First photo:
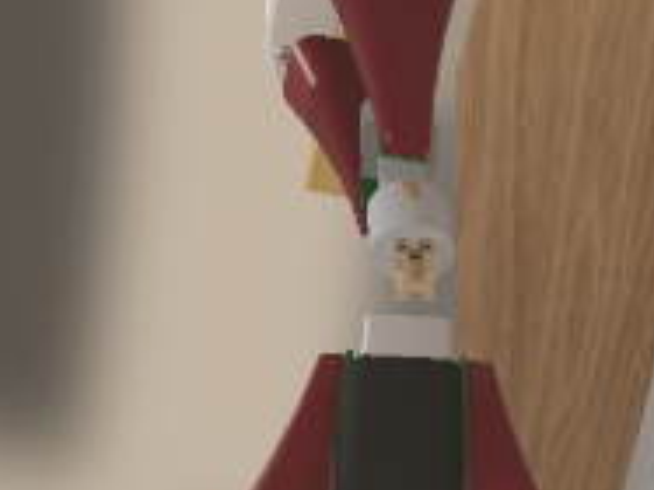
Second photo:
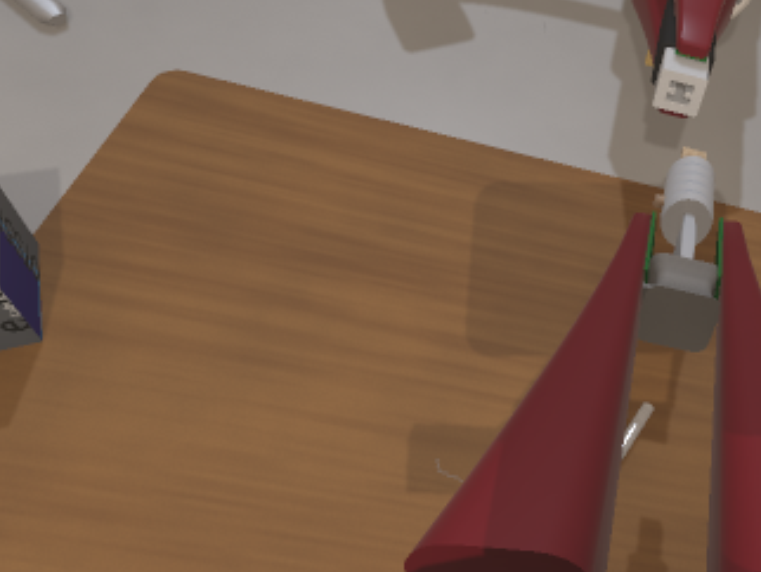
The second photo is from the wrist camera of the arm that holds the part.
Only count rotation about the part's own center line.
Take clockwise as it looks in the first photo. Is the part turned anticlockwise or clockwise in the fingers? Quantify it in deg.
11° anticlockwise

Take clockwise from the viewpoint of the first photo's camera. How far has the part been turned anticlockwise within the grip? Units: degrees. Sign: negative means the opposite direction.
11
